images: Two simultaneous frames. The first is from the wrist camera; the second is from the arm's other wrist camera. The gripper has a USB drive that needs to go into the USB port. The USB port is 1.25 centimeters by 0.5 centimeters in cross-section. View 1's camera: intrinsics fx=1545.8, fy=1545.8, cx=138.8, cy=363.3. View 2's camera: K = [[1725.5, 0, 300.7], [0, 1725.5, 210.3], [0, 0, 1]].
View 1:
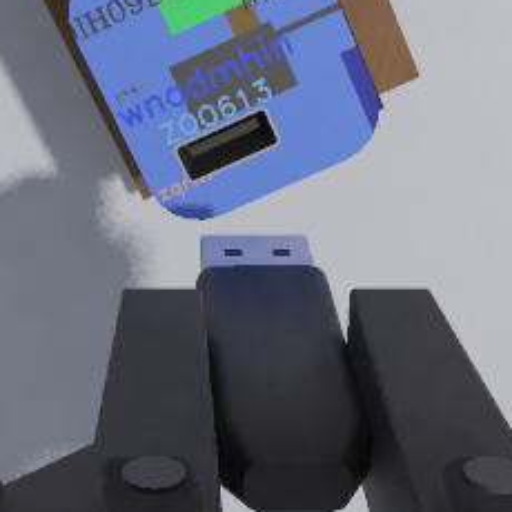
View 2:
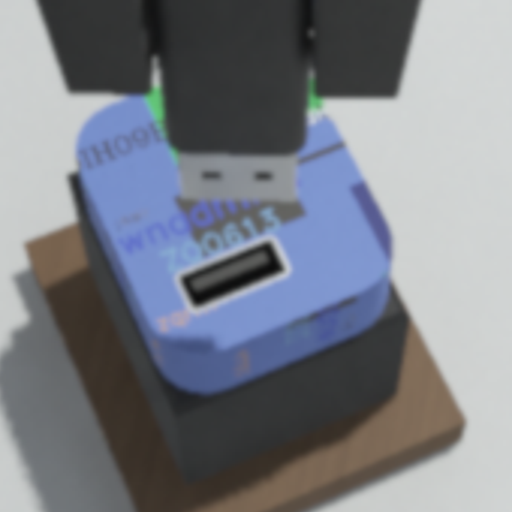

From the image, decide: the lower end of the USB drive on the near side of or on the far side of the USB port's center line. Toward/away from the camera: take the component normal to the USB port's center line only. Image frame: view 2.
Near side
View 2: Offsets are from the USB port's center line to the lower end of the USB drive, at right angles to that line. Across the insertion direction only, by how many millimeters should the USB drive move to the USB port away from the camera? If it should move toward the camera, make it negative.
+3 mm
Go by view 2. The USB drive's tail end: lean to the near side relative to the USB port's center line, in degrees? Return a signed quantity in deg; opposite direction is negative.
0
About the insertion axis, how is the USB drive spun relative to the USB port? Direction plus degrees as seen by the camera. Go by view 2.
CW 25°
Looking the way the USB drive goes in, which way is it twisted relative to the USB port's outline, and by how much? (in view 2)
Clockwise, 25°
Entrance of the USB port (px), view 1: [226, 145]
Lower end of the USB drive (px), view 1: [253, 252]
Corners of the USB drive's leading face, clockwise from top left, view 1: [200, 234], [306, 233], [304, 270], [199, 270]
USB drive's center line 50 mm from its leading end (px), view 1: [294, 473]
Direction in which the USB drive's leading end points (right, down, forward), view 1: [0.00, -0.44, 0.90]
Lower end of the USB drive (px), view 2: [239, 182]
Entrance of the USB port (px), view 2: [232, 274]
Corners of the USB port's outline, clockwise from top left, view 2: [177, 276], [271, 238], [288, 271], [193, 311]
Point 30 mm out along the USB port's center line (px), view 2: [225, 156]
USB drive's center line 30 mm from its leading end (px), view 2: [233, 27]
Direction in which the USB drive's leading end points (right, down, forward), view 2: [-0.02, 0.44, 0.90]
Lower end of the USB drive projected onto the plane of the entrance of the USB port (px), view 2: [244, 296]
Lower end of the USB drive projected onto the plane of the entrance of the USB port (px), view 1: [237, 167]
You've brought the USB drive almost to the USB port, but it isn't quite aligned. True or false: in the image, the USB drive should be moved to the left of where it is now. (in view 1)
True
